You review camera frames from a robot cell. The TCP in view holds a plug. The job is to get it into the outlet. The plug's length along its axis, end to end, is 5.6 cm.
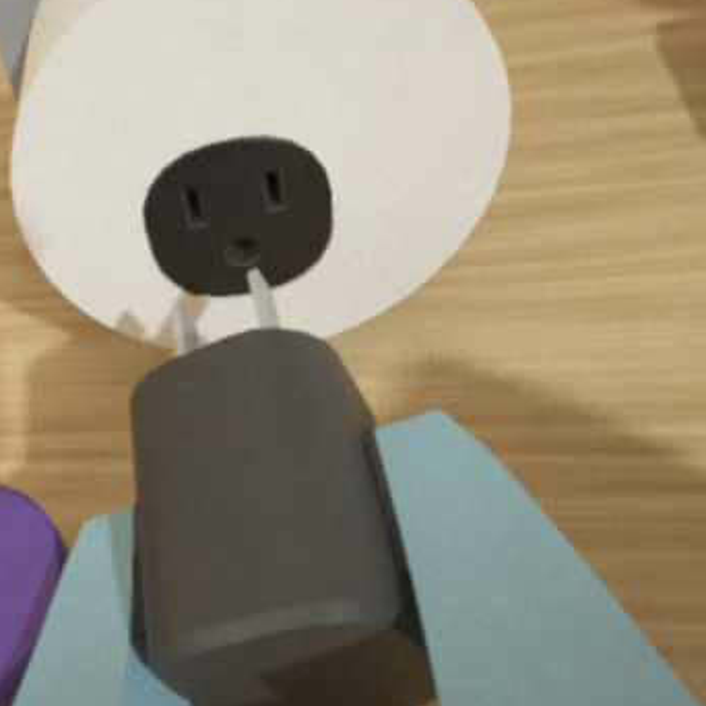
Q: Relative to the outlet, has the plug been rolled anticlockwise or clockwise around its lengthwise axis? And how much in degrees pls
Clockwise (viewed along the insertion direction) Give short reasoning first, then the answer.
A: Across its tip, its midline runs from (193, 334) to (277, 299)
Matched to the outlet, that would run from (189, 327) to (280, 308)
So it's rolled about 16° anticlockwise
Answer: 16° anticlockwise
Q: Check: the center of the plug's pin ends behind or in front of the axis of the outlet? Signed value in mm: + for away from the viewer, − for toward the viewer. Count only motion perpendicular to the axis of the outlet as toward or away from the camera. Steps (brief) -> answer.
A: Tip at (234, 317), outlet at (238, 225)
Gap along the axis ≈ 15.0 mm
Pushed straight in, it lands at (225, 256)
Its miss has a component of 28.1 px away from the viewer
Scale that way ≈ 4.71 px/mm
Offset = 28.1 / 4.71 = 6.0 mm
Answer: 6.0
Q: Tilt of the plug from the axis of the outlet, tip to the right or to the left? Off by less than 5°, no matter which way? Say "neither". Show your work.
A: Tip at (234, 317)
50 mm back along its center line: (298, 632)
If it were straight, that would be at (279, 624)
The difference has a component of 16.9 px to the right
At about 8.91 px/mm, that's 16.9 / 8.91 = 1.9 mm
Its rear end leans asin(1.9 / 50) = 2° that way, so its tip points to the left
Answer: neither
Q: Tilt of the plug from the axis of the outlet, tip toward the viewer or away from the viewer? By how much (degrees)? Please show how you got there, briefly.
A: Tip at (234, 317)
50 mm back along its center line: (298, 632)
If it were straight, that would be at (279, 624)
The difference has a component of 10.4 px away from the viewer
At about 3.76 px/mm, that's 10.4 / 3.76 = 2.8 mm
Its rear end leans asin(2.8 / 50) = 3° that way, so its tip points toward the viewer
Answer: 3° toward
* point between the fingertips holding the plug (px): (268, 495)
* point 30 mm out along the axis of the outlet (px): (261, 360)
